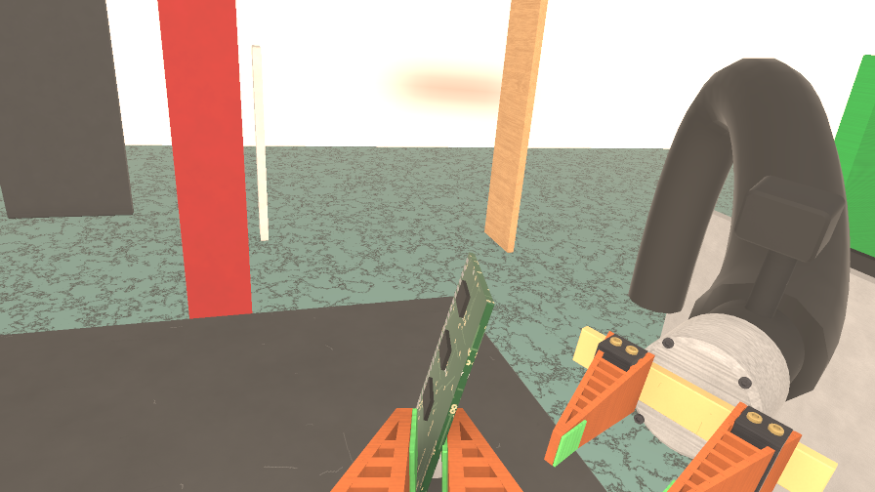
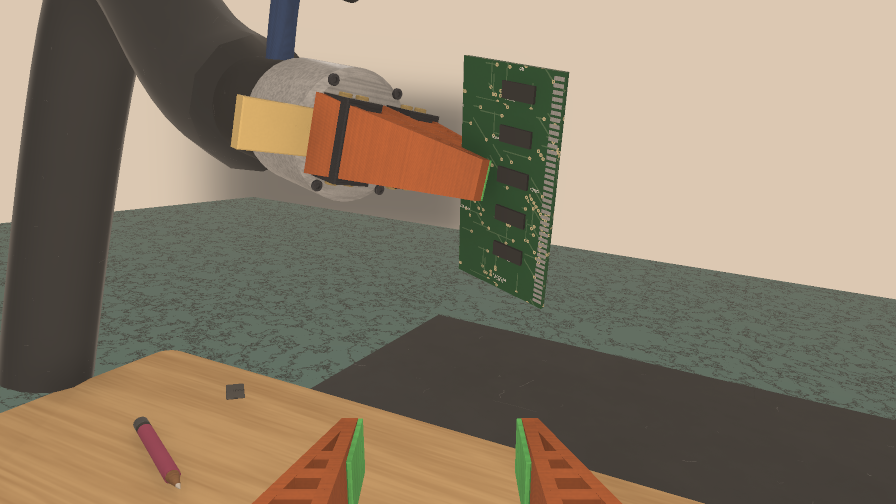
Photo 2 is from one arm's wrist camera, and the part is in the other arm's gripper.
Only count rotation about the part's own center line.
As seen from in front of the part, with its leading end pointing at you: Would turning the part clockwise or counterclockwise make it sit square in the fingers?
Clockwise

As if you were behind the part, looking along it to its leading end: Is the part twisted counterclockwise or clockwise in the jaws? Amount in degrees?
Clockwise, 18°
